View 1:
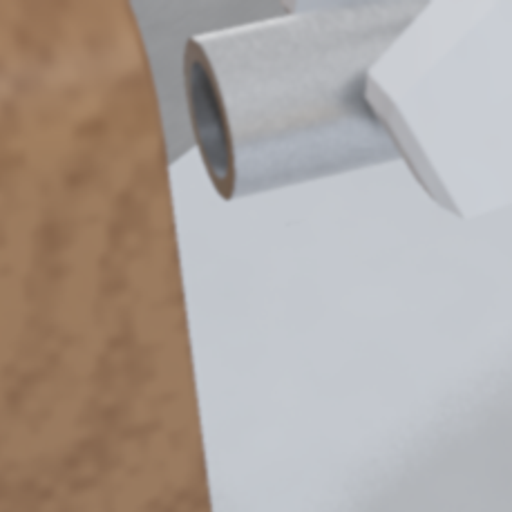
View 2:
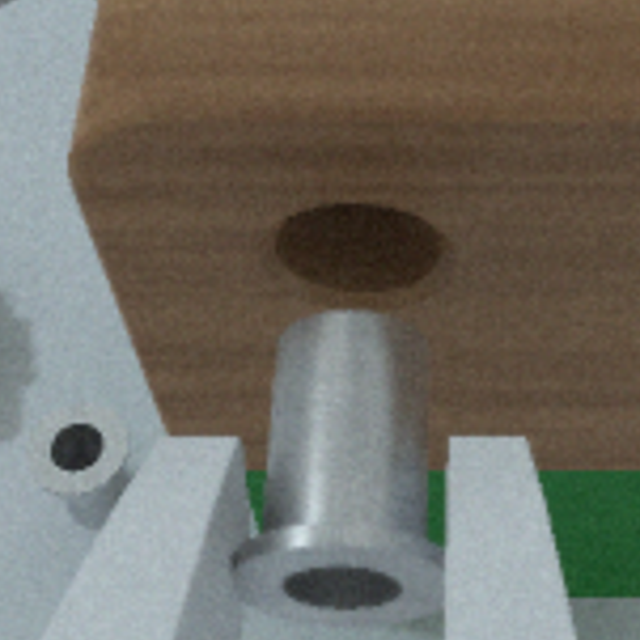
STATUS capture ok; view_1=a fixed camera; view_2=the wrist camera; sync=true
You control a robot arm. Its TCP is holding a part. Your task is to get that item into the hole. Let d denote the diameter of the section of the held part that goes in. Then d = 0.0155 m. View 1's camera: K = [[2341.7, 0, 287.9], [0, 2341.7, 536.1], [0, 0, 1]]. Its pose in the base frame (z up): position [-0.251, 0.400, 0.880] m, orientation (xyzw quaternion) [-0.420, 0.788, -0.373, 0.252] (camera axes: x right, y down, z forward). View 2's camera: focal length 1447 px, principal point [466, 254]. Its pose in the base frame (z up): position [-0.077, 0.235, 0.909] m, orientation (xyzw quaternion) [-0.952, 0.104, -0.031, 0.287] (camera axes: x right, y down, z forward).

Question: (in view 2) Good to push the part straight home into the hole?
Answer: Yes. It's lined up and straight, so push it straight in.
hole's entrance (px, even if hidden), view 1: [98, 145]
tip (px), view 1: [208, 120]
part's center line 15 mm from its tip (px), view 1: [357, 85]
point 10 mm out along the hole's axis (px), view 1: [200, 121]
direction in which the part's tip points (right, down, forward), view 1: [-0.94, 0.26, -0.21]
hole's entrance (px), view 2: [358, 261]
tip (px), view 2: [353, 350]
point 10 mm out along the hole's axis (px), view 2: [354, 342]
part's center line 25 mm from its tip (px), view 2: [342, 585]
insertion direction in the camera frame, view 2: [0.00, -0.83, 0.55]
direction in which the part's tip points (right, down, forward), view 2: [0.00, -0.83, 0.55]
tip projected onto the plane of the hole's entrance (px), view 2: [358, 261]
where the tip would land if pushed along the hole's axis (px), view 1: [98, 145]
